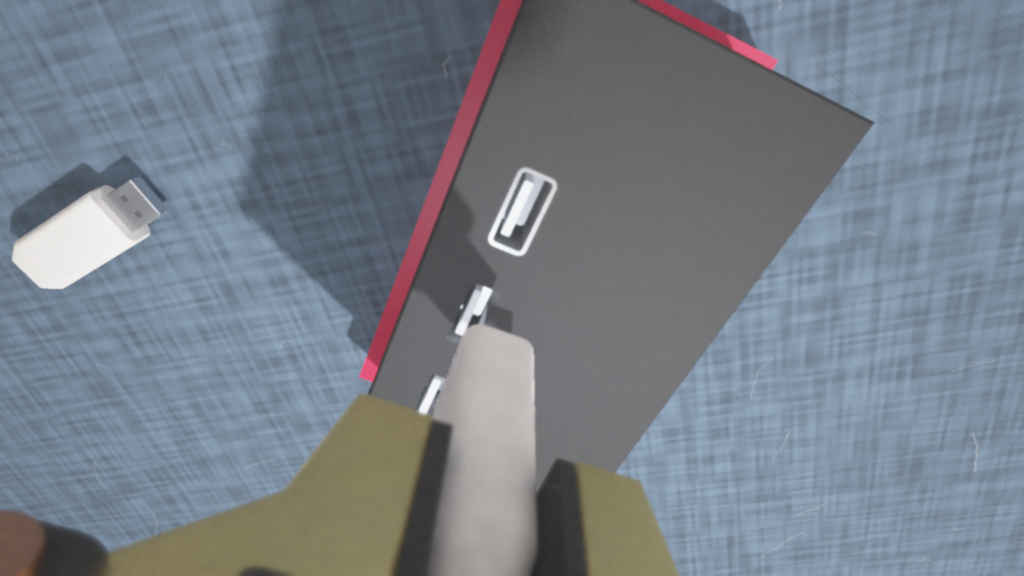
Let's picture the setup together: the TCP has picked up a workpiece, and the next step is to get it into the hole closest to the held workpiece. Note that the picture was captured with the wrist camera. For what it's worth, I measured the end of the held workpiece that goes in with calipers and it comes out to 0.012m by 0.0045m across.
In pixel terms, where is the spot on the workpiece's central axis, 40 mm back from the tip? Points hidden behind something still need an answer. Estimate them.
(462, 541)
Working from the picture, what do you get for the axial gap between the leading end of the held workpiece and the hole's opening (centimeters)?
0.5 cm
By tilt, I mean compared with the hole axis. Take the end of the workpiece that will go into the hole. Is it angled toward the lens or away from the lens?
Away from the lens
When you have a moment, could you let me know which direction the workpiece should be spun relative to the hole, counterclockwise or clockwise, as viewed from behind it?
Clockwise
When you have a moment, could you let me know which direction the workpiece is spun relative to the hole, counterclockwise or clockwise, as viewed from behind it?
Counterclockwise
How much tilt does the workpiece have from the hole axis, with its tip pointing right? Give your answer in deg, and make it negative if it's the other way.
-1
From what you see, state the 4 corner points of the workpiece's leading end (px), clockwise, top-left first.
(487, 302), (513, 311), (488, 367), (463, 359)
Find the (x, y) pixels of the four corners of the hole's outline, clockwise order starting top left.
(472, 282), (500, 293), (473, 349), (446, 339)
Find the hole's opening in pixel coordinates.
(472, 317)
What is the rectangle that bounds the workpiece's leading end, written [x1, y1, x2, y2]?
[463, 302, 513, 367]
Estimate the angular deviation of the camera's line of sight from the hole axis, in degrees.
32 degrees
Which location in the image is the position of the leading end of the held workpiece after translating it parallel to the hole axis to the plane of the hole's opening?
(490, 320)
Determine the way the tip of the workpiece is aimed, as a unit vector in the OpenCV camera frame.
[0.02, -0.44, 0.90]
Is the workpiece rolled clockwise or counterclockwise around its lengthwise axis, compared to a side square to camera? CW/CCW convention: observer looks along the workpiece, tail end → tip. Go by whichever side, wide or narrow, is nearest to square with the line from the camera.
clockwise
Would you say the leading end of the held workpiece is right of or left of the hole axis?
right
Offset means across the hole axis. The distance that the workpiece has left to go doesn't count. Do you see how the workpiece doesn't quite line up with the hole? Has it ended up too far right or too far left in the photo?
It's ended up too far right.
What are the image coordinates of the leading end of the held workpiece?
(488, 336)
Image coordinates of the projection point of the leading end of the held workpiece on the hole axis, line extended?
(469, 332)
